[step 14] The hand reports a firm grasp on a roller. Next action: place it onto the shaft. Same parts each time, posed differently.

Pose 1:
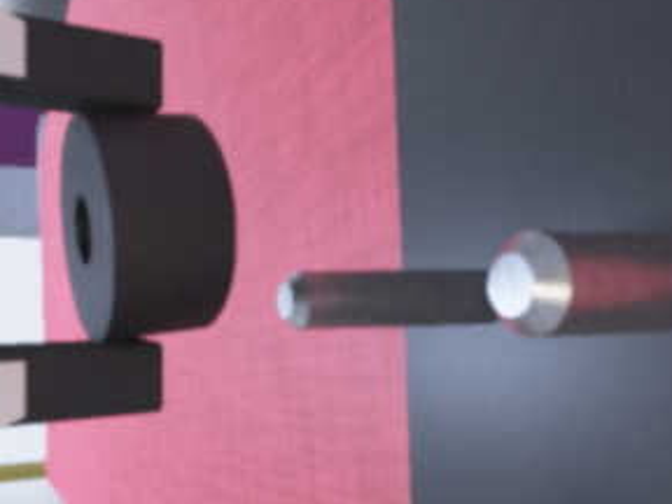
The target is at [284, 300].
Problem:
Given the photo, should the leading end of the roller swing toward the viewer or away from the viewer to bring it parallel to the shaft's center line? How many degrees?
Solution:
5 degrees toward
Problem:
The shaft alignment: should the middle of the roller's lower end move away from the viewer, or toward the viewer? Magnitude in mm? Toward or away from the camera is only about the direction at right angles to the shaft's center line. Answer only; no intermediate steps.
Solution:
2.9 mm toward
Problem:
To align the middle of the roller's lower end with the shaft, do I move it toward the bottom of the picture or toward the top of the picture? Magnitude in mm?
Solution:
12.1 mm down
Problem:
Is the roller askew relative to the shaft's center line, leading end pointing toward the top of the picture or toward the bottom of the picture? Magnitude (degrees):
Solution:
5 degrees up

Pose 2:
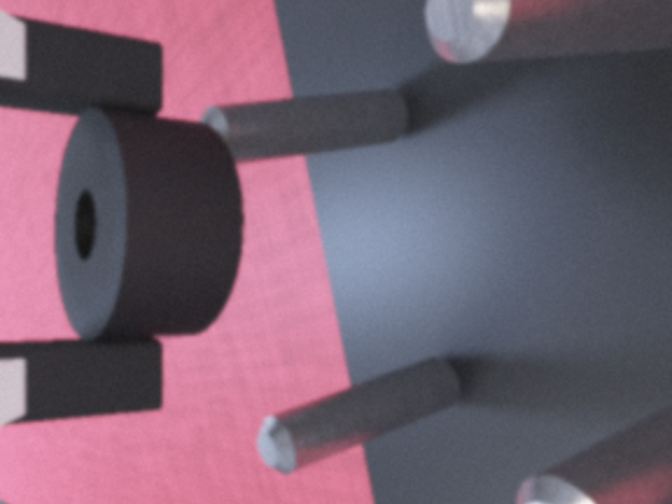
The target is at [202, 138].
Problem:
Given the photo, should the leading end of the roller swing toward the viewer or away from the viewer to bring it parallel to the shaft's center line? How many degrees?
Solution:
1 degree away
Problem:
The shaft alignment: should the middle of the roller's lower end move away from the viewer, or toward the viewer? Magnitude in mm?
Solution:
0.7 mm toward
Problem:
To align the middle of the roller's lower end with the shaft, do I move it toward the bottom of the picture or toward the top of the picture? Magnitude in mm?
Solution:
13.6 mm up
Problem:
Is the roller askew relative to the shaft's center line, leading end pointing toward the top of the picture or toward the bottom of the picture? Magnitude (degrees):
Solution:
12 degrees down

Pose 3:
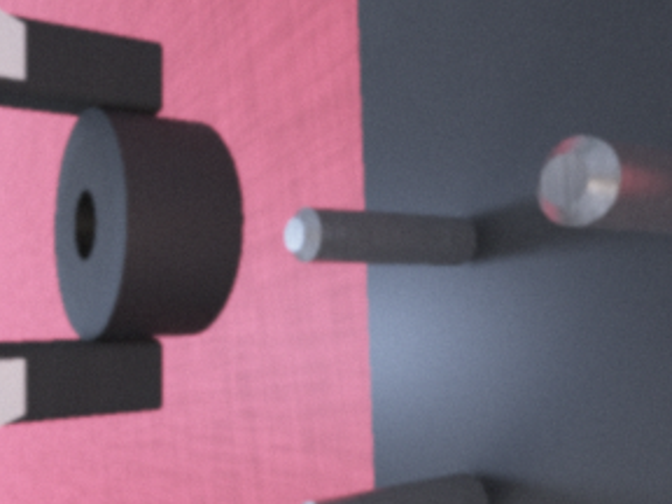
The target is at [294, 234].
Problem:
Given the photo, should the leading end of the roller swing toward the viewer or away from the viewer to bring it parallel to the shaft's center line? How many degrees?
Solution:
0 degrees
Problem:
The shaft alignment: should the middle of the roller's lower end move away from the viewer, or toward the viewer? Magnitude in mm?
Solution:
0.0 mm
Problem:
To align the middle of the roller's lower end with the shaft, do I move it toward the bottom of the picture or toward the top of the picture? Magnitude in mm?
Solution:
0.0 mm
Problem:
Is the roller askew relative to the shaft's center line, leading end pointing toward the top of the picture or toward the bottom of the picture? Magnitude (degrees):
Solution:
0 degrees

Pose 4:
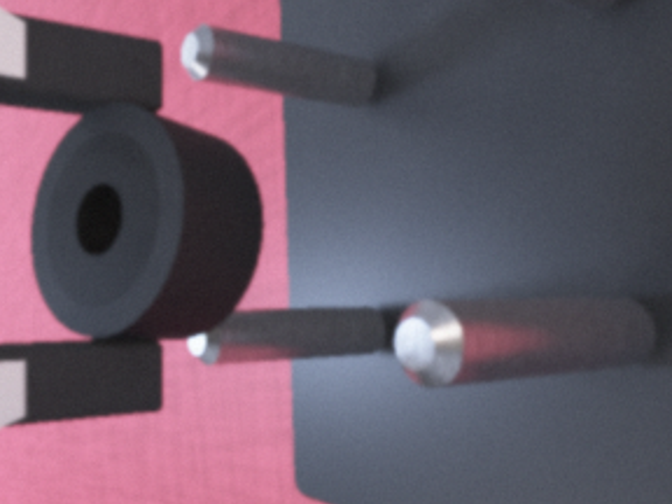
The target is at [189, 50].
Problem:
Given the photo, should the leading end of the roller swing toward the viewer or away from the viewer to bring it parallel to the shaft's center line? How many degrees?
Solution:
17 degrees toward
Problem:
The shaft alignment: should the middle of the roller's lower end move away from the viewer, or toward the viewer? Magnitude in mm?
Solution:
16.2 mm away
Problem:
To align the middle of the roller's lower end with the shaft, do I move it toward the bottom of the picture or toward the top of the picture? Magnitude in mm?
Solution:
29.9 mm up
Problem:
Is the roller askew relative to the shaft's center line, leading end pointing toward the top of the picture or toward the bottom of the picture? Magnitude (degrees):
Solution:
9 degrees down

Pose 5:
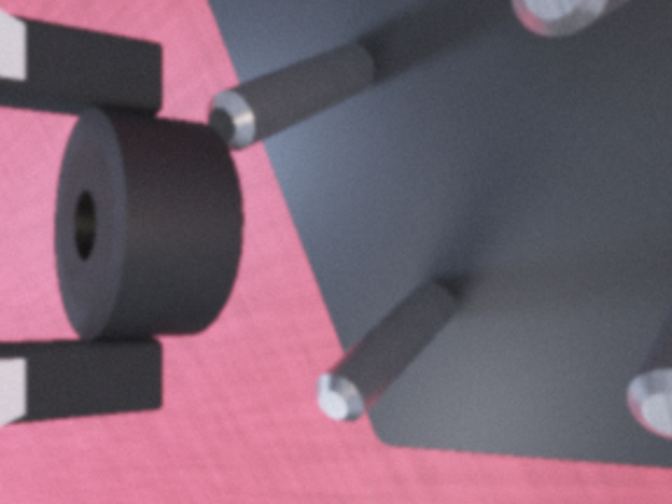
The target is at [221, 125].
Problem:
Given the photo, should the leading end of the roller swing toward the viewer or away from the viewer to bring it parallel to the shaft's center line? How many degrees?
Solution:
12 degrees away
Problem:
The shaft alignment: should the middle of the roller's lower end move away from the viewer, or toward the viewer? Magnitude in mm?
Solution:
6.8 mm toward
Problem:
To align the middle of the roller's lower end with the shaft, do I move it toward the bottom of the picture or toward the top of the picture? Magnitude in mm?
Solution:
12.3 mm up
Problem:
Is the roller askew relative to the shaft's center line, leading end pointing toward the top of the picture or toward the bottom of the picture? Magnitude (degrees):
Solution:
27 degrees down

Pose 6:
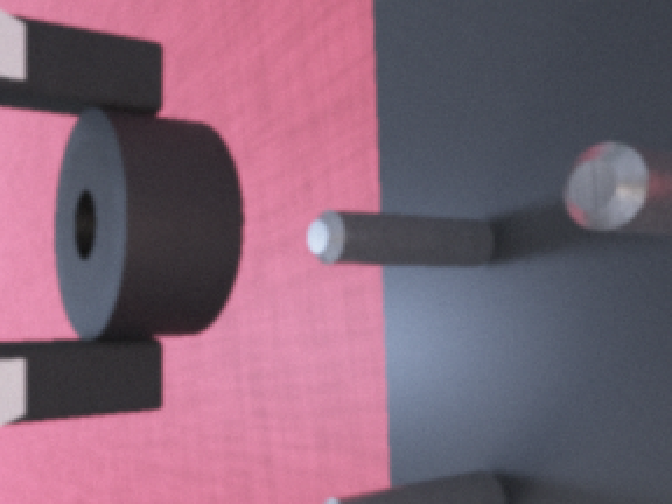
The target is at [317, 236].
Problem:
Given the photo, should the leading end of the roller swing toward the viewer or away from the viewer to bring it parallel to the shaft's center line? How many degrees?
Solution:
0 degrees
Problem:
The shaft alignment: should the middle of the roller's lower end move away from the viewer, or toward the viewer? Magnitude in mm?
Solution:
0.0 mm
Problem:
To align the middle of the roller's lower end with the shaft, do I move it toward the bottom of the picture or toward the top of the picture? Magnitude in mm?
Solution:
0.2 mm down
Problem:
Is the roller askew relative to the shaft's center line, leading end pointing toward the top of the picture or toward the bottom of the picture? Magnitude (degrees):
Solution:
0 degrees

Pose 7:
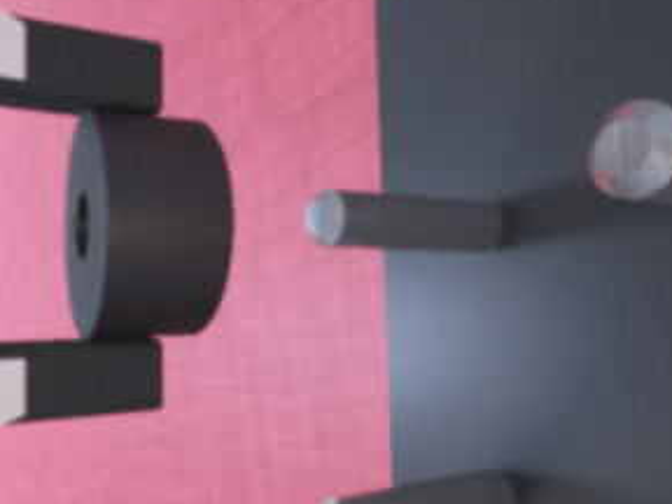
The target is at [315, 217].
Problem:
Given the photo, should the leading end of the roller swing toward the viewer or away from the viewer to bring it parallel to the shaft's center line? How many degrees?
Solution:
7 degrees away
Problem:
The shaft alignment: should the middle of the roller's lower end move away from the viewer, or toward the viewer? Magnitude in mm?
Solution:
5.2 mm toward
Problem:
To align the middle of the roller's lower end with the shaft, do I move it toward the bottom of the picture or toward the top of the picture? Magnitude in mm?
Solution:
2.8 mm up
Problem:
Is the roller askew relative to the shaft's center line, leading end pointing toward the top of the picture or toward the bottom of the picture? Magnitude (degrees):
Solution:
1 degree up

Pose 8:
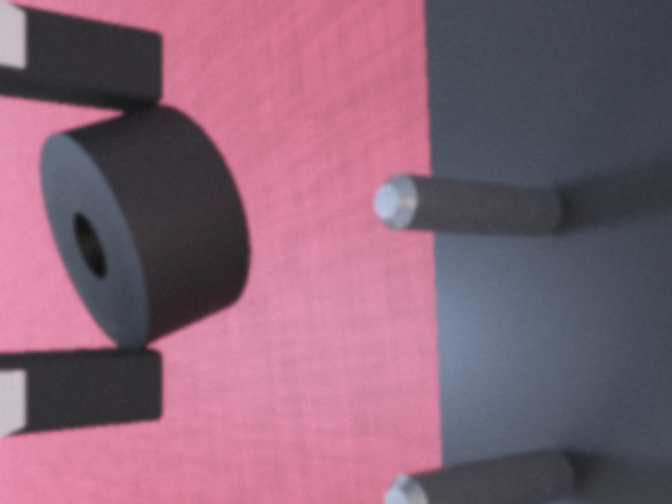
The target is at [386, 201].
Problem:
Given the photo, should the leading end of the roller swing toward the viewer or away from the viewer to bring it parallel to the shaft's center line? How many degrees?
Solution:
3 degrees toward
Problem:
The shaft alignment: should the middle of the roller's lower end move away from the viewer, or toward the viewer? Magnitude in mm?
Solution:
9.2 mm toward
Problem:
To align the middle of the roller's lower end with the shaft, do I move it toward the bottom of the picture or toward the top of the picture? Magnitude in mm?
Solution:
3.4 mm up
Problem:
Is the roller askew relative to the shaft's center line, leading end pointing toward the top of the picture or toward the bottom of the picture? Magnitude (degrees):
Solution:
21 degrees up
